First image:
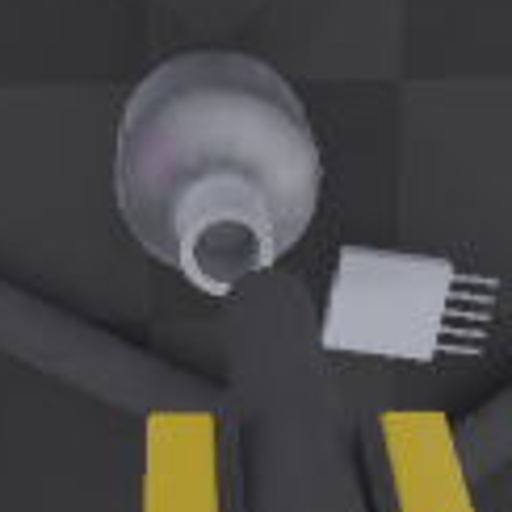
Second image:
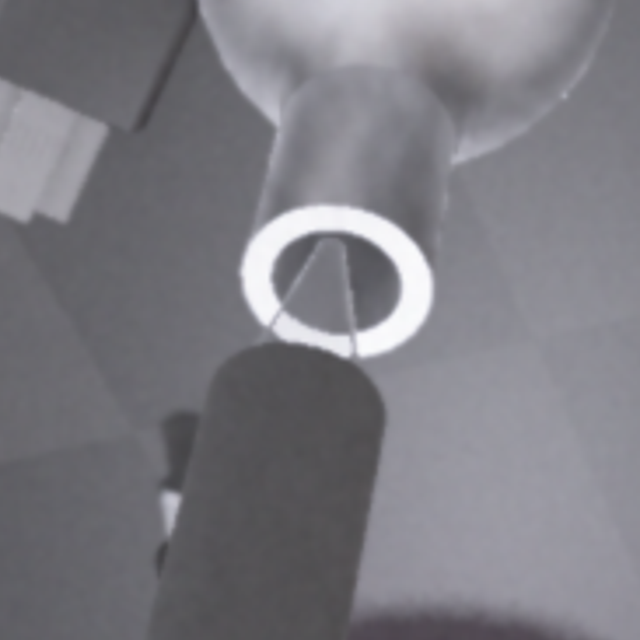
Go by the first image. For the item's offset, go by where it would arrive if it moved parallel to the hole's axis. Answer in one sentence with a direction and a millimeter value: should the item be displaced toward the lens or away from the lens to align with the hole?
It should be displaced 2 mm toward the lens.
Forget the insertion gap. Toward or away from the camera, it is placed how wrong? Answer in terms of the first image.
Too far away from the camera
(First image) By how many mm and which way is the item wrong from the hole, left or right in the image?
4 mm right
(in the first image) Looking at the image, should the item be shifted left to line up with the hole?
Yes
